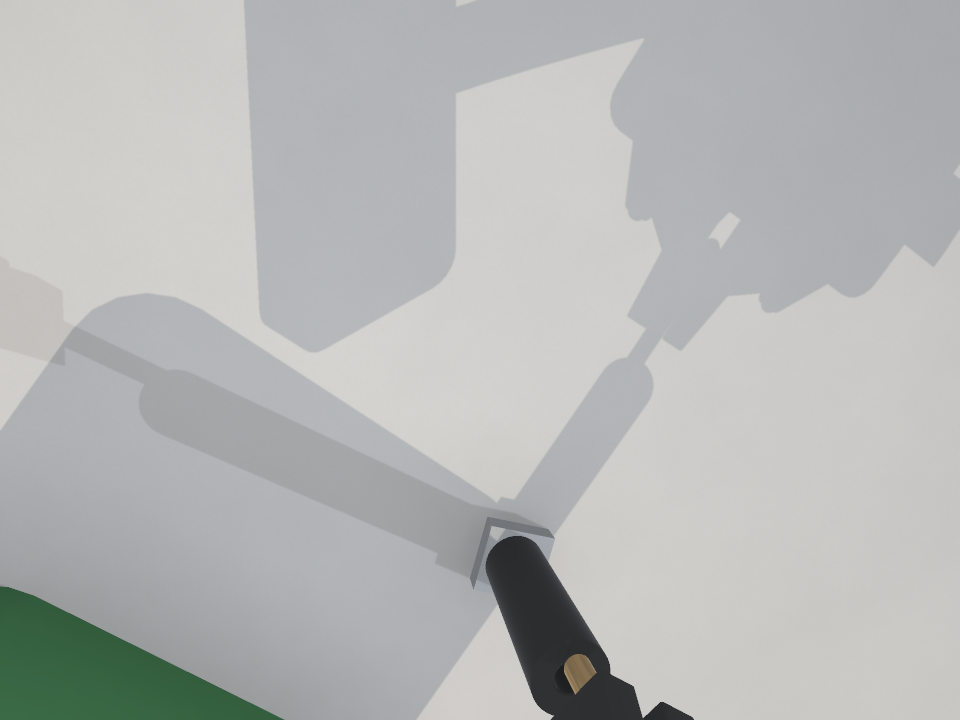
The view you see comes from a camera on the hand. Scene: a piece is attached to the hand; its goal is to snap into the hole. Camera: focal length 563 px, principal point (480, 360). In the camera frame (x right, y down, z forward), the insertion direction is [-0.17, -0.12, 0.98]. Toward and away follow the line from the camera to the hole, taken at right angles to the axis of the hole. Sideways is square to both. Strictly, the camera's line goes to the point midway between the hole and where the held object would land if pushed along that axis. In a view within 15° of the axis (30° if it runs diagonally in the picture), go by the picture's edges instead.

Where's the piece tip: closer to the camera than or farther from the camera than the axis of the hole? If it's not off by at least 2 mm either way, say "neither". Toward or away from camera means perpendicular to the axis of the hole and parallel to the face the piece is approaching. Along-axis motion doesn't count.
closer
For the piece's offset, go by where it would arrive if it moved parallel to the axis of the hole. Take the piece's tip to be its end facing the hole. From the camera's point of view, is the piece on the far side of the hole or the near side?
The near side
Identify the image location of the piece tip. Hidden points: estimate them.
(576, 665)
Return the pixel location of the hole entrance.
(570, 678)
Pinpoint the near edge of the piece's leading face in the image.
(571, 656)
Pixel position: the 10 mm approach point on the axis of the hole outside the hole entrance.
(590, 717)
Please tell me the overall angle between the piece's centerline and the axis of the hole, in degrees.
2
